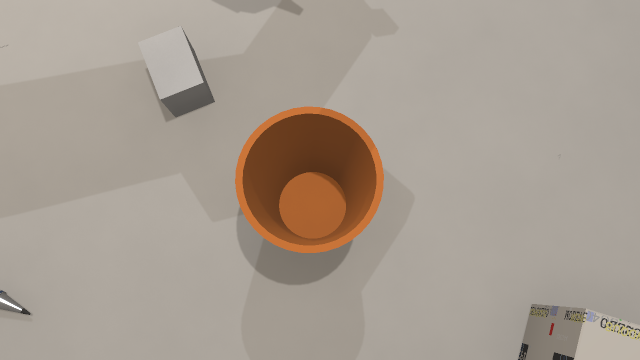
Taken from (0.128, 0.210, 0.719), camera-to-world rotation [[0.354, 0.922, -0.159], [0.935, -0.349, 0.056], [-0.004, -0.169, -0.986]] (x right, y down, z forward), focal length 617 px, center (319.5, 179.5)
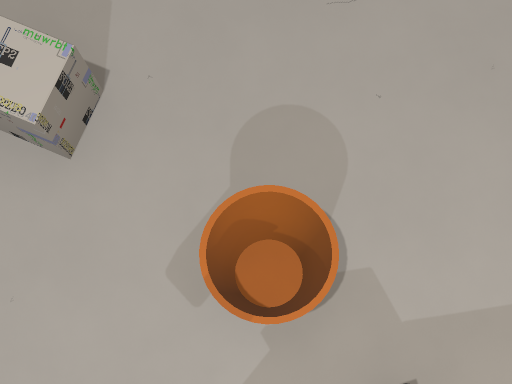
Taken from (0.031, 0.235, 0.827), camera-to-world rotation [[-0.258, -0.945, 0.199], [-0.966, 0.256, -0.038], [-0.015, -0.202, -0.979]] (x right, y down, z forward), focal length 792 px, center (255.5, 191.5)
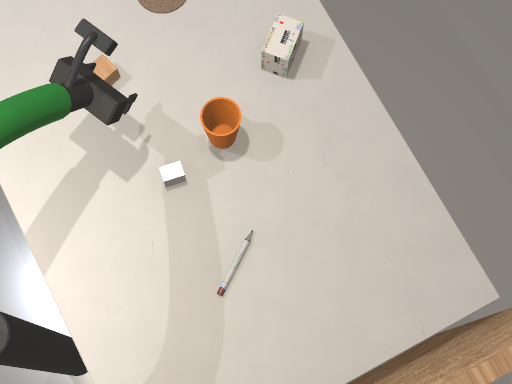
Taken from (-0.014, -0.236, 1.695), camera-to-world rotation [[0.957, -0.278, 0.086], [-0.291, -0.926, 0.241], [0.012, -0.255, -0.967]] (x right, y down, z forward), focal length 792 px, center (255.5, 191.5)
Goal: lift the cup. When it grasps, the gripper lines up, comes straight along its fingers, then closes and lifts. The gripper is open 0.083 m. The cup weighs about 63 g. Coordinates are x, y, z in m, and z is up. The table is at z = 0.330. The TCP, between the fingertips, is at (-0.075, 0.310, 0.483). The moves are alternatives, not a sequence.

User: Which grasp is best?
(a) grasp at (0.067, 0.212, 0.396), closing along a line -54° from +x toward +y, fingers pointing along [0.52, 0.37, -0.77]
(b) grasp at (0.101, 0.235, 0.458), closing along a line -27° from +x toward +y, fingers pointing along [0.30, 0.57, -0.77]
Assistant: (a)
